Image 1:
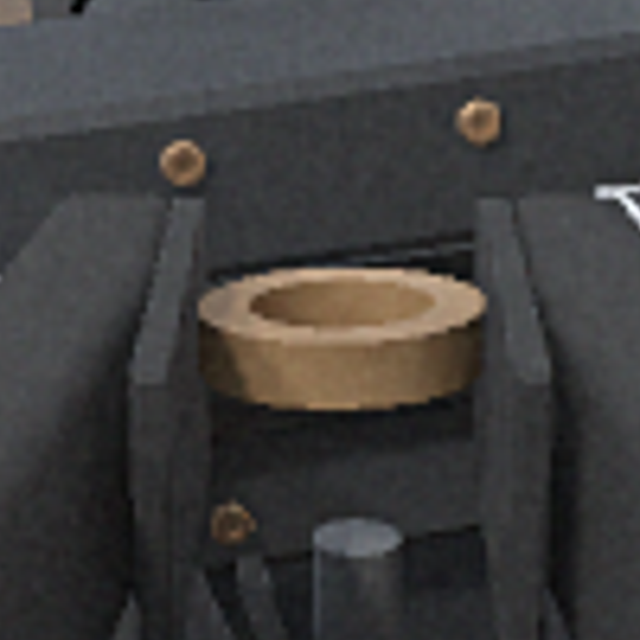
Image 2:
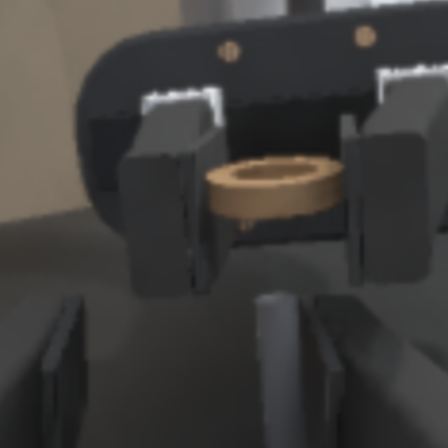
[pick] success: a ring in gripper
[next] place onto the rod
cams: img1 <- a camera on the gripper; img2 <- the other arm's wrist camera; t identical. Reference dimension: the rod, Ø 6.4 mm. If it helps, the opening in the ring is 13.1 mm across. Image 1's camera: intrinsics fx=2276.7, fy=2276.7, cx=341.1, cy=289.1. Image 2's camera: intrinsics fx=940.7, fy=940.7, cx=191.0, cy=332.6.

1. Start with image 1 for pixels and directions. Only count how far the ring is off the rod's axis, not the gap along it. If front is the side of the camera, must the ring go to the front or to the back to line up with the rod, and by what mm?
To the back, 2.6 mm.
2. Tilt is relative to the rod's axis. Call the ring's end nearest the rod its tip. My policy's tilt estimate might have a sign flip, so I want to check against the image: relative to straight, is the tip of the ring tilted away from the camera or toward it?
The tip is tilted toward the camera.
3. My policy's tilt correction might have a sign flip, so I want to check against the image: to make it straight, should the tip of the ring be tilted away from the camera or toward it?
The tip should be tilted away from the camera.
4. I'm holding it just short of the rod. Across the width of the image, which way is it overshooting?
To the left.
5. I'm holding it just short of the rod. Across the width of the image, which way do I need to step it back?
To the right.
